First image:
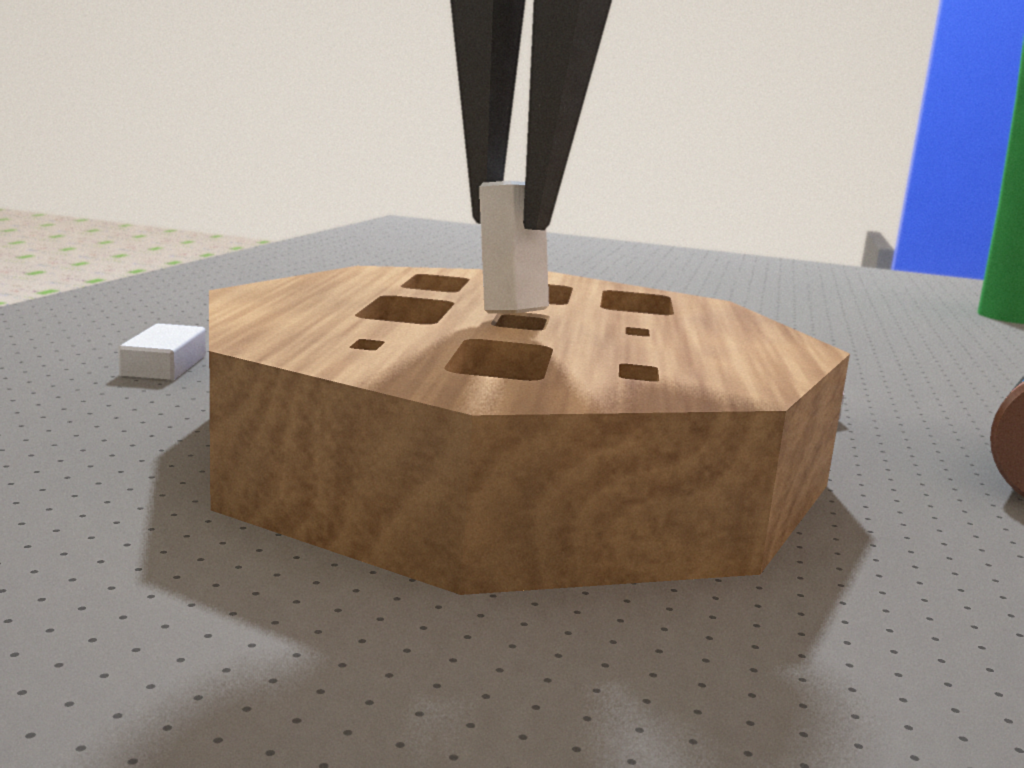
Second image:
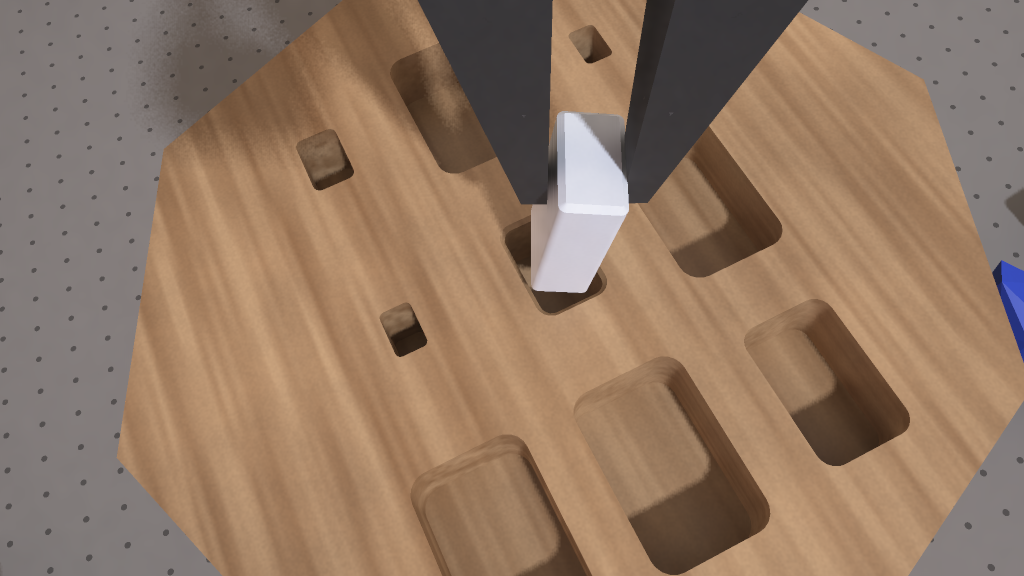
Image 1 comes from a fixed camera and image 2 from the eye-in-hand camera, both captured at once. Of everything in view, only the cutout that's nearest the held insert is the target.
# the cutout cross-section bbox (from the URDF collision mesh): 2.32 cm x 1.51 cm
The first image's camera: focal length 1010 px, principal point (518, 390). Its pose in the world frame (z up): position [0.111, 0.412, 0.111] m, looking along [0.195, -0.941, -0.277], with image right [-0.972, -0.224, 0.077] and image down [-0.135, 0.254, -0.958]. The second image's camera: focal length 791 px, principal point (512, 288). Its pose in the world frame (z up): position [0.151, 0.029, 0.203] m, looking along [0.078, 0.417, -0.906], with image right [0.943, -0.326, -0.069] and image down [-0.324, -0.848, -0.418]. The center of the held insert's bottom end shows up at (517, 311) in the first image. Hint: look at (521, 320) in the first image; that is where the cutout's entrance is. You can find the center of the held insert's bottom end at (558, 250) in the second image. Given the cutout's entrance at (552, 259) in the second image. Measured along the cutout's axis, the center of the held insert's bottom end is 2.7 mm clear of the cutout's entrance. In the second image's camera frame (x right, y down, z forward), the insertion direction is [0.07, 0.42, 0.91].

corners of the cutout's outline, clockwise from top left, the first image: (502, 310), (547, 315), (541, 330), (492, 325)
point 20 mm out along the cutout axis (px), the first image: (526, 257)
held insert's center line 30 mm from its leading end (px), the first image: (513, 215)
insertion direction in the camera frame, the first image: [-0.08, 0.96, 0.28]
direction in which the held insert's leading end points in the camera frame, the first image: [0.04, 0.99, 0.14]
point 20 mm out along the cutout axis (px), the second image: (550, 214)
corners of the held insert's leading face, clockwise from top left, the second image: (535, 212), (579, 215), (581, 289), (535, 287)
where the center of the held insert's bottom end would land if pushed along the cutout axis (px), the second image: (558, 256)
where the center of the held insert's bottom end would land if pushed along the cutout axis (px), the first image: (516, 319)

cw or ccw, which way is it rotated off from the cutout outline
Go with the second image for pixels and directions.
cw

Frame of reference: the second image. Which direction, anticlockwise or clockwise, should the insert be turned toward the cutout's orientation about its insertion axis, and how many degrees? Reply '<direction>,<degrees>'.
anticlockwise,26

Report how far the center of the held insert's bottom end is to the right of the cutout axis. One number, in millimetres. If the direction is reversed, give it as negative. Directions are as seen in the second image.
1.3

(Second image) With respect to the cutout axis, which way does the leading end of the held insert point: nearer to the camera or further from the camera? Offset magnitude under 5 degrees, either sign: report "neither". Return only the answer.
neither

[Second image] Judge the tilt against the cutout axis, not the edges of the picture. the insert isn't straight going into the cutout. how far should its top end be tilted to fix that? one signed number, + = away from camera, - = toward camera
+4°

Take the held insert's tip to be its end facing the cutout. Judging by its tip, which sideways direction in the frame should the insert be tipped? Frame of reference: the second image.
Right

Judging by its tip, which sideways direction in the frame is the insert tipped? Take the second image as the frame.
Left

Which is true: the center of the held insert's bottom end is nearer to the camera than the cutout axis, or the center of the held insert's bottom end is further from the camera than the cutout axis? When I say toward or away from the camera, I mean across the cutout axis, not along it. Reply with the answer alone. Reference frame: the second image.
further

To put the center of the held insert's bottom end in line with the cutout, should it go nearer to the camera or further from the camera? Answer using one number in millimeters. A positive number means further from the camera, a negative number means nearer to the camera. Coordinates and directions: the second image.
-0.7

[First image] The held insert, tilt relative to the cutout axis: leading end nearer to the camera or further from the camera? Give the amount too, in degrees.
nearer, 8 degrees

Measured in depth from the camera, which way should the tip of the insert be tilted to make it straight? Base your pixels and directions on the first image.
Away from the camera
